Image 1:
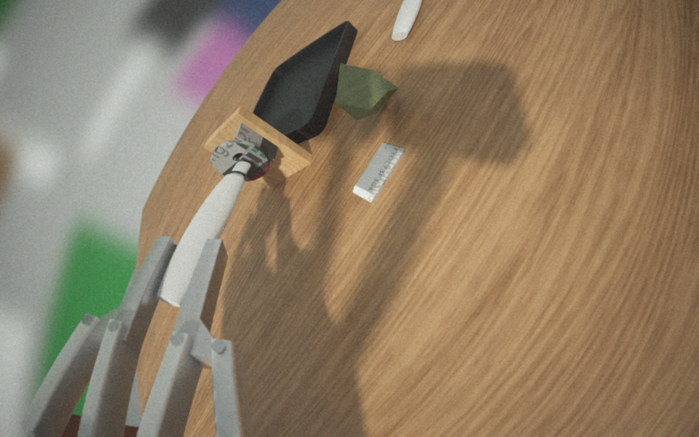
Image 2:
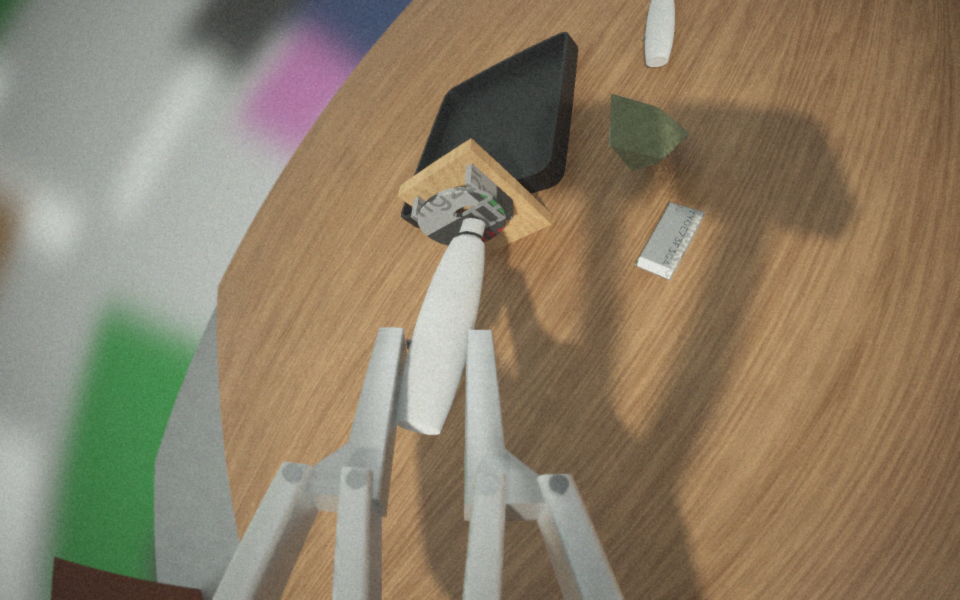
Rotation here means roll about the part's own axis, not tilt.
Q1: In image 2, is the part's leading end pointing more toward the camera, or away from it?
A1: away
